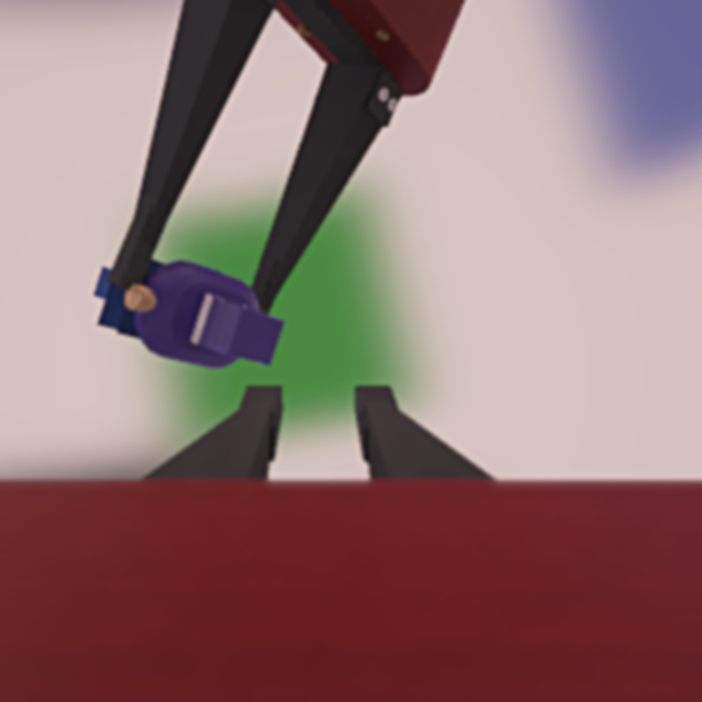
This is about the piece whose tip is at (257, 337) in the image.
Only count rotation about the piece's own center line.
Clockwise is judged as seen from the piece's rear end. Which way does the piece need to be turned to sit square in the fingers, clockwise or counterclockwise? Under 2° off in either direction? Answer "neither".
Counterclockwise
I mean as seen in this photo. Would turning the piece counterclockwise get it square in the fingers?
No
